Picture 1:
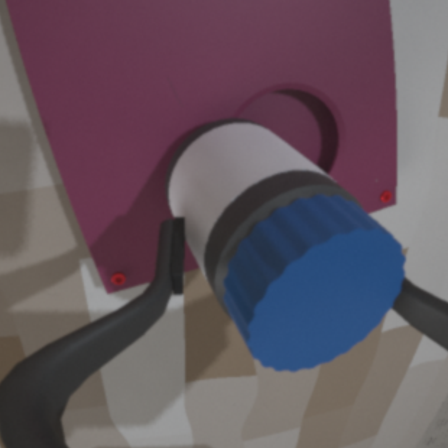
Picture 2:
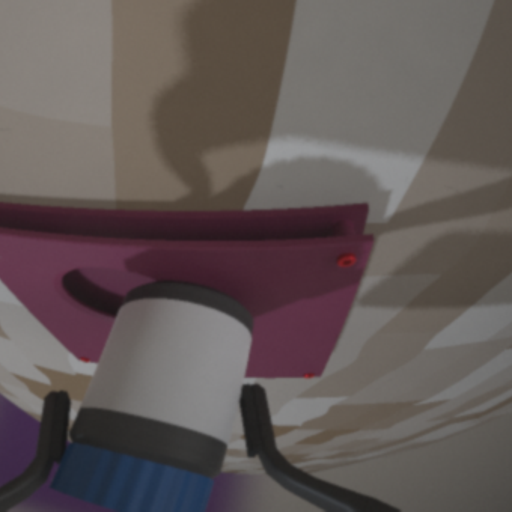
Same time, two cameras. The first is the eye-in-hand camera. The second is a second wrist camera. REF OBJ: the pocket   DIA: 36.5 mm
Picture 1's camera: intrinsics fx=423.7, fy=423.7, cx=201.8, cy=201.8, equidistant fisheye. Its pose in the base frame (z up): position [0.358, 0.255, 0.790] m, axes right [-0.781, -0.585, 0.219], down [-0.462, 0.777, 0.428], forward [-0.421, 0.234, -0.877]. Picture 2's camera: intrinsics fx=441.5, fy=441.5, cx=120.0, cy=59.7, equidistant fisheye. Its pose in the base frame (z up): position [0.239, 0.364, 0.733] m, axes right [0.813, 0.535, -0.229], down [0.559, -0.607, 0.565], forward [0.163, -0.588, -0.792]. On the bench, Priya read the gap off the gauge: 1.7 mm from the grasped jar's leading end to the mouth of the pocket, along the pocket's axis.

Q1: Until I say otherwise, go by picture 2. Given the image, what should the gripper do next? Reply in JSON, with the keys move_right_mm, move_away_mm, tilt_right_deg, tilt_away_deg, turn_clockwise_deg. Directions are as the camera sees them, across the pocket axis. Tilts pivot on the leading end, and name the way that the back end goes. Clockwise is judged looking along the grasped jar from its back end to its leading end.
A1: {"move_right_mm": -18.7, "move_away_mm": 6.9, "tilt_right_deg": 5, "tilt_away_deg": 3, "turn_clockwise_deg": 0}

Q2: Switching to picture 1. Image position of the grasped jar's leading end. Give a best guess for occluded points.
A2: (224, 175)

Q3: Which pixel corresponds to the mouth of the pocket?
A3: (286, 151)

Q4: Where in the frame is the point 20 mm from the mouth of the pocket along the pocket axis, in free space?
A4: (317, 177)

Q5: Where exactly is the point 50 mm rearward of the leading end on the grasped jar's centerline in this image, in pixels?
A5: (316, 287)

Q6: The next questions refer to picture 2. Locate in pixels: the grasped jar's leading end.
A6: (189, 310)

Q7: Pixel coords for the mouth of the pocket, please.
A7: (121, 301)

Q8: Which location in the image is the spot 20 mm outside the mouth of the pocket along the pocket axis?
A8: (104, 365)

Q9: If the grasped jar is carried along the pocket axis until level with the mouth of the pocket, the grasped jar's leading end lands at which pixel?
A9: (190, 304)

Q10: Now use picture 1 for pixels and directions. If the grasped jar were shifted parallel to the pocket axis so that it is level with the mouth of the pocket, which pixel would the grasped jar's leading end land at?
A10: (223, 173)

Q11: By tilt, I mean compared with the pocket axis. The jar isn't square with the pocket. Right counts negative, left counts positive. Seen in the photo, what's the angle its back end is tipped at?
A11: -5°

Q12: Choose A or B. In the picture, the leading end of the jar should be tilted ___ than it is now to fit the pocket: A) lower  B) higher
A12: A

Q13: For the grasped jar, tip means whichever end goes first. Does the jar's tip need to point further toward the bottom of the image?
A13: Yes
